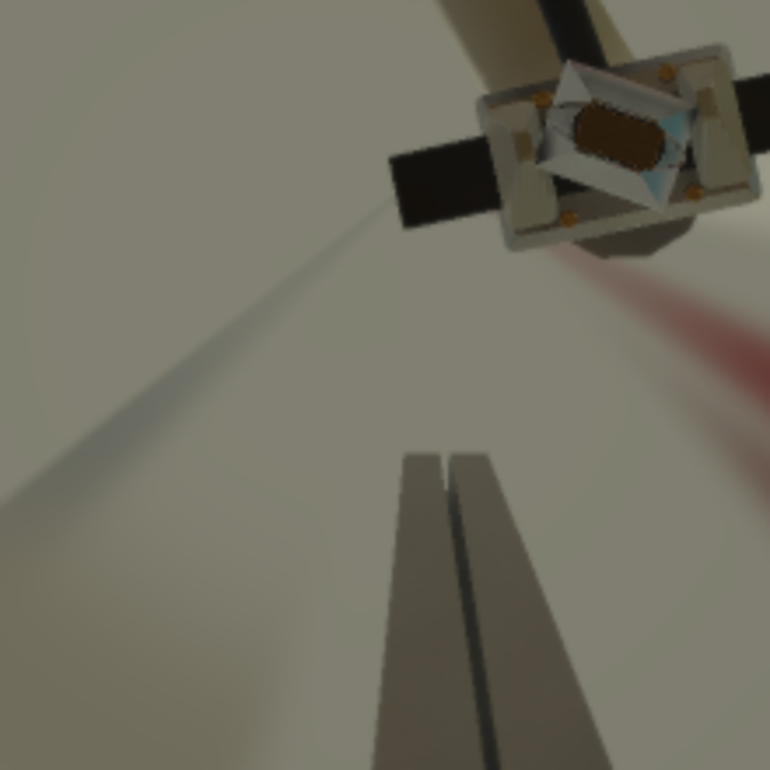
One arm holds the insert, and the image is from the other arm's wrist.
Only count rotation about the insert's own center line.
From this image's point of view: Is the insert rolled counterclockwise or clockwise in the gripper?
Clockwise
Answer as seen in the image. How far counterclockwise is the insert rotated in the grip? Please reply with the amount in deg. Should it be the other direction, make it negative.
-31.5
